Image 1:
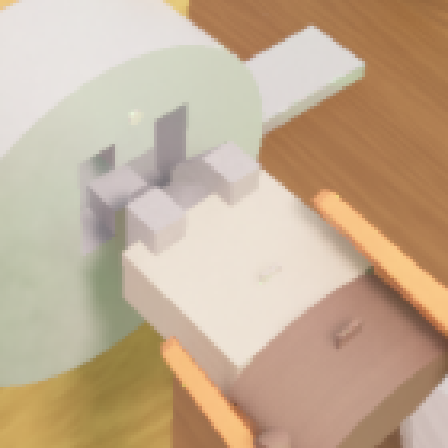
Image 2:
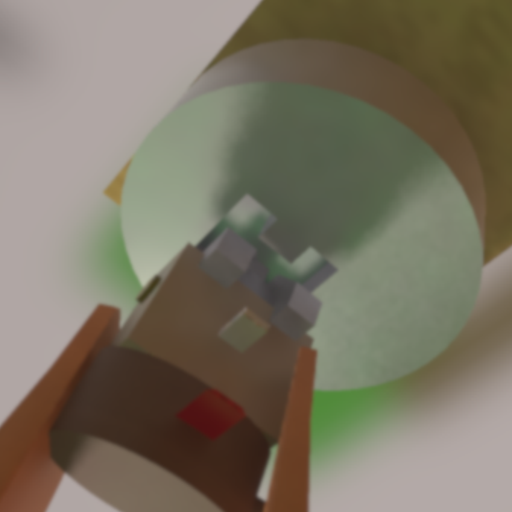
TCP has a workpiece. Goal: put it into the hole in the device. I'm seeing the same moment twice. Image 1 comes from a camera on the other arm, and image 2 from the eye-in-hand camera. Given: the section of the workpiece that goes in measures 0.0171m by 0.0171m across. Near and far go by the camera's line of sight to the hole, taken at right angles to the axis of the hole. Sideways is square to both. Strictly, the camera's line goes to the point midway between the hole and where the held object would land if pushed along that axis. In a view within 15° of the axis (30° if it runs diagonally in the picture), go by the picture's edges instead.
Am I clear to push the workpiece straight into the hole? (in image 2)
Yes. It's lined up and straight, so push it straight in.
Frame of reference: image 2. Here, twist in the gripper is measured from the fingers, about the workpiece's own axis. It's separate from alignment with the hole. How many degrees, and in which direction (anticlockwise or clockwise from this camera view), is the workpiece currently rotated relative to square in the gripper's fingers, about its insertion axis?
29°, clockwise
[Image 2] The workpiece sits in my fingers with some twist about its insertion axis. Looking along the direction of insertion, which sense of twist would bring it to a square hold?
Counterclockwise
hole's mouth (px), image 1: (134, 179)
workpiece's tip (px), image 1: (159, 200)
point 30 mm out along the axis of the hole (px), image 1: (294, 327)
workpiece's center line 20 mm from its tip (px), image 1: (266, 297)
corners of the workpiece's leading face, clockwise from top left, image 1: (131, 193), (187, 159), (185, 206), (131, 240)
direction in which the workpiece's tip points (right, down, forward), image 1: [-0.64, -0.51, 0.58]
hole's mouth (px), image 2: (258, 265)
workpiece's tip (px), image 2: (249, 282)
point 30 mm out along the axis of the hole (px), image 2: (195, 401)
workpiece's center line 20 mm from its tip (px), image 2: (206, 371)
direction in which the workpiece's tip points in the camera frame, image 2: [0.09, -0.62, 0.78]
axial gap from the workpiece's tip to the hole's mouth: 4.8 mm
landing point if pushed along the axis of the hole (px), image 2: (257, 264)
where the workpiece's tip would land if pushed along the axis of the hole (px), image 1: (135, 178)
